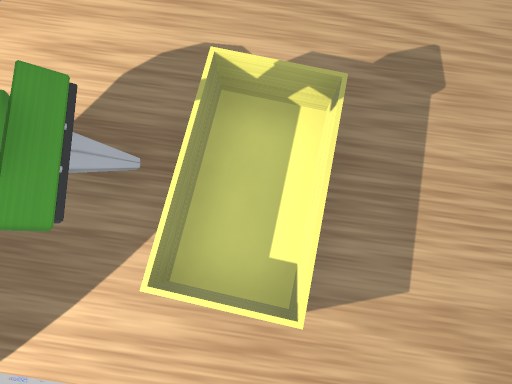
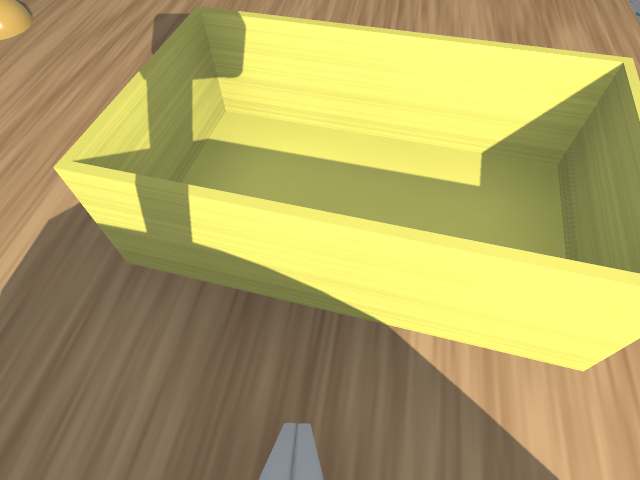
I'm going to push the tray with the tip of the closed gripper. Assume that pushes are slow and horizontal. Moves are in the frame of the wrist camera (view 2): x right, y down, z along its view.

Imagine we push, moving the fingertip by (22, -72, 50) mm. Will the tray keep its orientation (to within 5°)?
Yes

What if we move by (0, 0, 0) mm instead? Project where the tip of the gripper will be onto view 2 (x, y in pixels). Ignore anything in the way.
(297, 432)

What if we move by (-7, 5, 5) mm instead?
(276, 441)

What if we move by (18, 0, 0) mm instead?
(354, 433)

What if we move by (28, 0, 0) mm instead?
(383, 433)

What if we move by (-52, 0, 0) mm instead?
(136, 433)

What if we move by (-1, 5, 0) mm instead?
(294, 447)
